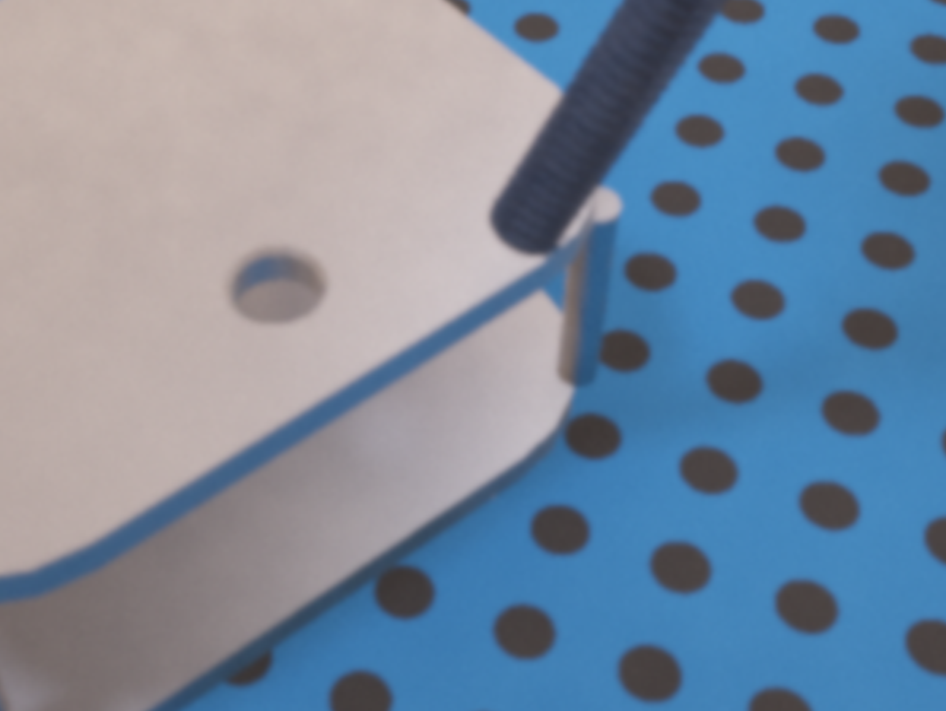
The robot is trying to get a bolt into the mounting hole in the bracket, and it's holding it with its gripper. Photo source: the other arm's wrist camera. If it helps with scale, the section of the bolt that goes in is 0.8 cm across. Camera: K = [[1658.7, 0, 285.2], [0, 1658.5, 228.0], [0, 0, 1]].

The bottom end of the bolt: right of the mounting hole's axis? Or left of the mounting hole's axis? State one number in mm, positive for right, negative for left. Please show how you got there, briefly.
Tip at (522, 229), mounting hole at (275, 284)
Gap along the axis ≈ 5.6 mm
Pushed straight in, it lands at (519, 265)
Its miss has a component of 243.8 px right
Scale that way ≈ 9.79 px/mm
Offset = 243.8 / 9.79 = 24.9 mm
Answer: 24.9

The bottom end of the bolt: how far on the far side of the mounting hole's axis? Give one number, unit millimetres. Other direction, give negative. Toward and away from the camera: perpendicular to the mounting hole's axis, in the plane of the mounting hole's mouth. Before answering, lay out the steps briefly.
Tip at (522, 229), mounting hole at (275, 284)
Gap along the axis ≈ 5.6 mm
Pushed straight in, it lands at (519, 265)
Its miss has a component of 17.9 px farther from the camera
Scale that way ≈ 7.38 px/mm
Offset = 17.9 / 7.38 = 2.4 mm
Answer: 2.4

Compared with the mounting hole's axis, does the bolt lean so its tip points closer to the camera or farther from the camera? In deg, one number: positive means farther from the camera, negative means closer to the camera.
0

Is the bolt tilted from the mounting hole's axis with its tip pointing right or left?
left

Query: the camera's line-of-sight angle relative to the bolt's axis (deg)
49°

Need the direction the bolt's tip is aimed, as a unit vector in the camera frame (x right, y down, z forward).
[-0.32, 0.63, 0.71]

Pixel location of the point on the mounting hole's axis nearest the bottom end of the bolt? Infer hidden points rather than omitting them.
(272, 248)
